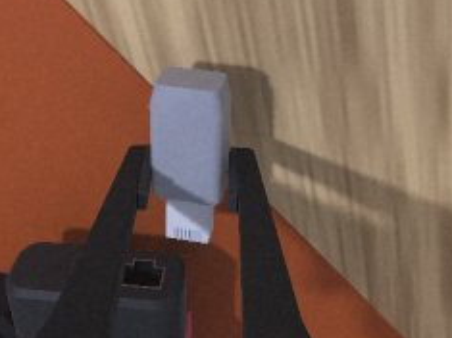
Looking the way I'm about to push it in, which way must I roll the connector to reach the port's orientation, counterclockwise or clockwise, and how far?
Counterclockwise, 7°.

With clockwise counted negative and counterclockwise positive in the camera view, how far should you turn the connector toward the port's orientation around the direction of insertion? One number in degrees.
+7°

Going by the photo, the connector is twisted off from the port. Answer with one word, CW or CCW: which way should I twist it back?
CCW

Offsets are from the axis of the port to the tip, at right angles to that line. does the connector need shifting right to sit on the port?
no

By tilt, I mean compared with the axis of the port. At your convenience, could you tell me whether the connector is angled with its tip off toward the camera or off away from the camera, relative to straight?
Toward
